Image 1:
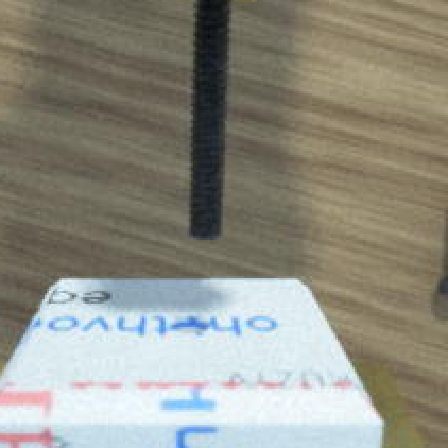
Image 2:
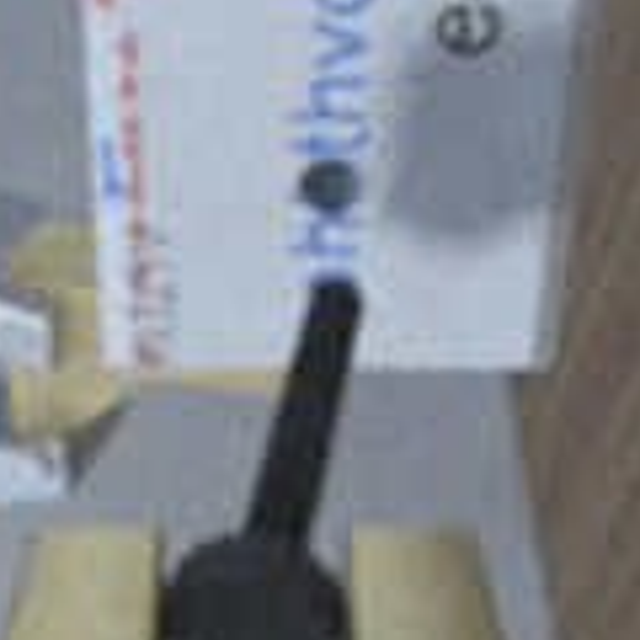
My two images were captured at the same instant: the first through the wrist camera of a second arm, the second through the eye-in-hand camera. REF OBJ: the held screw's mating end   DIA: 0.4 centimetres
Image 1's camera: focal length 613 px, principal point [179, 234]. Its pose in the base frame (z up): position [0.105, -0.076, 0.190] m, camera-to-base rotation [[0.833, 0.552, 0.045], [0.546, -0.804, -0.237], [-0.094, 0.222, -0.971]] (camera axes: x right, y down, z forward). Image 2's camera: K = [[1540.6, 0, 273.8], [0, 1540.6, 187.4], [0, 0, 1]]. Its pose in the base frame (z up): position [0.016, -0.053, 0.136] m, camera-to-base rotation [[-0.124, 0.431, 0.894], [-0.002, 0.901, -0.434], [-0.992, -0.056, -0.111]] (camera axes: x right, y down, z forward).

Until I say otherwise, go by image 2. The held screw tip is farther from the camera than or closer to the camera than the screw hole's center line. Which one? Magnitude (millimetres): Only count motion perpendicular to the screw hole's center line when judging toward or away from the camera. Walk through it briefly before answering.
Image 2: tip at [337, 299], screw hole at [331, 186]
Image 1: tip at [205, 233], screw hole at [189, 324]
Let g be the gap along the axis, d the offset away from image 2's camera, and s the offset to the right in image 2
s ≈ -0.2 mm
In image 2 it looks 7.6 mm out along the axis: 0.52 g + 0.85 d = 7.6
In image 1 it looks 10.7 mm out along the axis: 0.91 g + 0.05 d + 0.42 s = 10.7
Solving: g = 11.8 mm, d = 1.8 mm
=> farther, 1.8 mm
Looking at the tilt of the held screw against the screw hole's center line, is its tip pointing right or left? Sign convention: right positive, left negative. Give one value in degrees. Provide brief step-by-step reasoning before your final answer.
Tip at [337, 299]
20 mm back along its center line: [284, 504]
If it were straight, that would be at [352, 506]
The difference has a component of 67.8 px left
At about 17.82 px/mm, that's 67.8 / 17.82 = 3.8 mm
Its rear end leans asin(3.8 / 20) = 11° that way, so its tip points right
=> +11
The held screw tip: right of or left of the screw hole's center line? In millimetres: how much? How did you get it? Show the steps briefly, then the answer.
Tip at [337, 299], screw hole at [331, 186]
Gap along the axis ≈ 11.8 mm
Pushed straight in, it lands at [330, 206]
Its miss has a component of 2.2 px left
Scale that way ≈ 13.64 px/mm
Offset = 2.2 / 13.64 = 0.2 mm
=> left, 0.2 mm
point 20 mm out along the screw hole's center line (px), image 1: [190, 164]
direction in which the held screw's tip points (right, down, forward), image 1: [-0.01, 0.89, 0.46]
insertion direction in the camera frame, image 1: [0.00, 0.96, 0.28]
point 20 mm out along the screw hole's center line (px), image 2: [343, 353]
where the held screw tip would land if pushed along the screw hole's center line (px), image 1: [203, 324]
